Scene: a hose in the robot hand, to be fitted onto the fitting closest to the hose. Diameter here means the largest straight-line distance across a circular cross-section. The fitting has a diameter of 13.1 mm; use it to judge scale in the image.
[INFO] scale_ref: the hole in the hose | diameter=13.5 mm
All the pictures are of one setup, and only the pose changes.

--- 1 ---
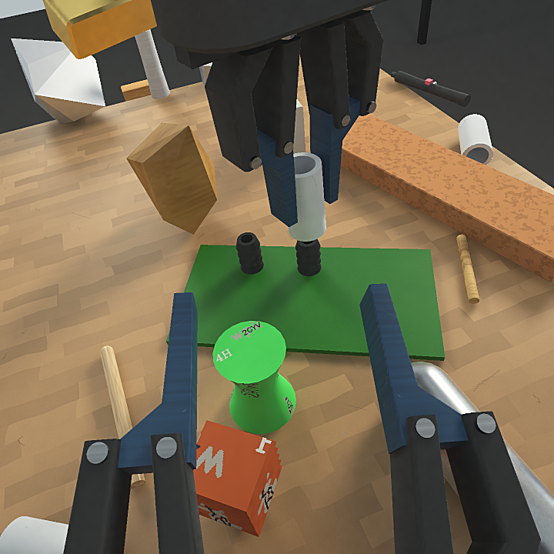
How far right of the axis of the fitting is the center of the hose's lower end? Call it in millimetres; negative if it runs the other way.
0.3

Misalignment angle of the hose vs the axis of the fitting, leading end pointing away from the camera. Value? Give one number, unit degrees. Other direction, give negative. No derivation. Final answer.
1

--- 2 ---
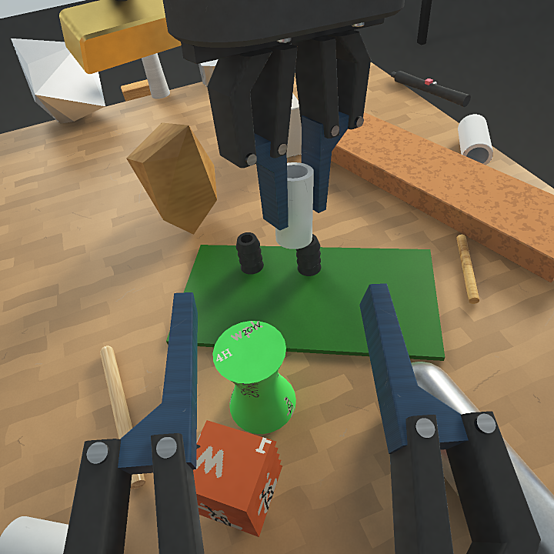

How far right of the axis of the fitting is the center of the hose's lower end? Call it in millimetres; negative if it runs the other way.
-6.8

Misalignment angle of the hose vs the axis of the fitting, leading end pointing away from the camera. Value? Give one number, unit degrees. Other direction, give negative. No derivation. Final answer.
-7

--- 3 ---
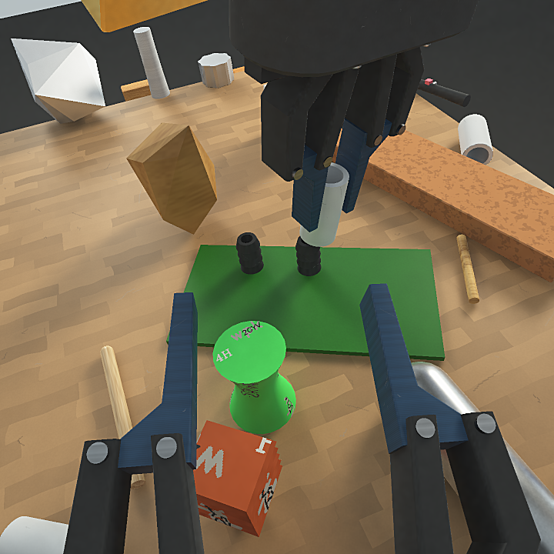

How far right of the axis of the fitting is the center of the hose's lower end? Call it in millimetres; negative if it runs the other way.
5.3

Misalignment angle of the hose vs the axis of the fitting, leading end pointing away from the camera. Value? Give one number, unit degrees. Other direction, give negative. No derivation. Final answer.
2

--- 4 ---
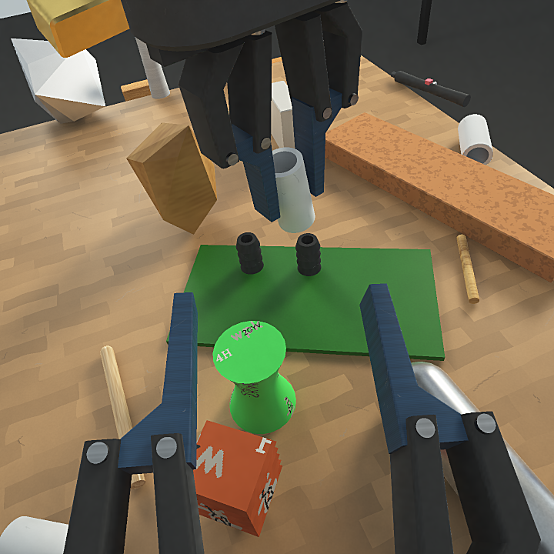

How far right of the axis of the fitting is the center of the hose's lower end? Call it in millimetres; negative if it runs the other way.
-4.6

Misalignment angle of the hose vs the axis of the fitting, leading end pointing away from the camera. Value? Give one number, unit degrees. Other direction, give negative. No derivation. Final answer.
9

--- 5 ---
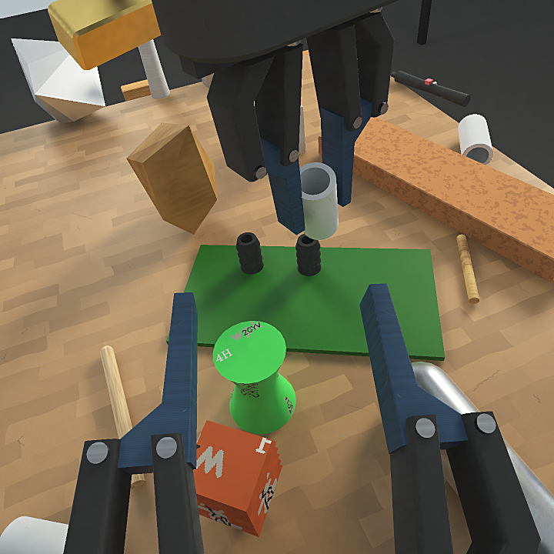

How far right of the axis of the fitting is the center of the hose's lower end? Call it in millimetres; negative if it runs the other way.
6.6

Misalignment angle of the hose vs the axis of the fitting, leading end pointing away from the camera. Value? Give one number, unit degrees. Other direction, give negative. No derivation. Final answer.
21
